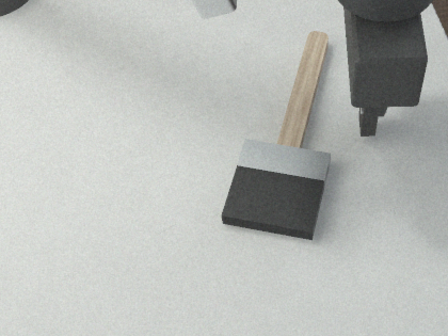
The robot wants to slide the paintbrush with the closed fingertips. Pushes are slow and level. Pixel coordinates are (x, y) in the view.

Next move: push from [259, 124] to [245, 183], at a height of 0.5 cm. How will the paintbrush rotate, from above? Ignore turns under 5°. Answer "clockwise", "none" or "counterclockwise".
counterclockwise

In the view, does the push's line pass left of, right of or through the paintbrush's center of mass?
Left of it

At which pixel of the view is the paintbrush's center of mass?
[287, 151]

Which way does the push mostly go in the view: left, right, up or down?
down
